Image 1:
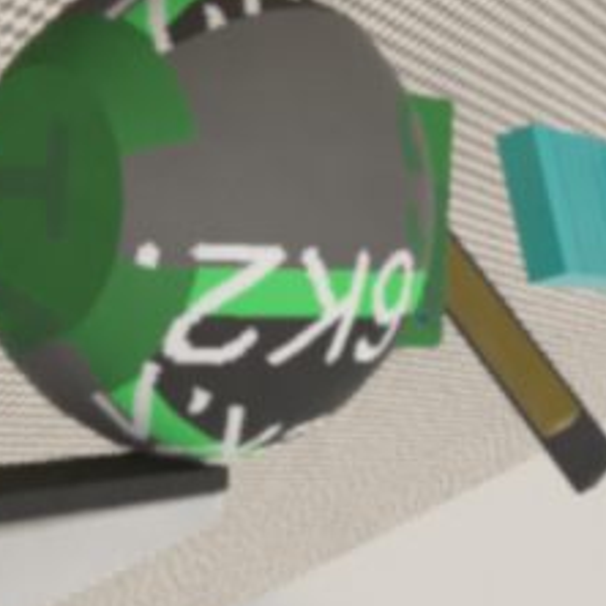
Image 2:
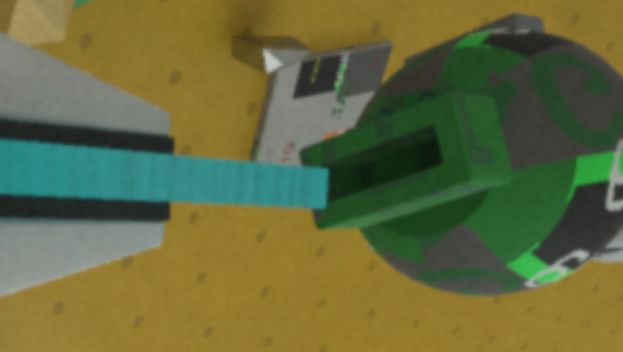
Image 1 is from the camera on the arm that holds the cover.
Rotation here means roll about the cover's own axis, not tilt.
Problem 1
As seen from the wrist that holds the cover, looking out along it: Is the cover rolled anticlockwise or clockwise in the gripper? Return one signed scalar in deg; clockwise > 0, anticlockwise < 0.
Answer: 0.0
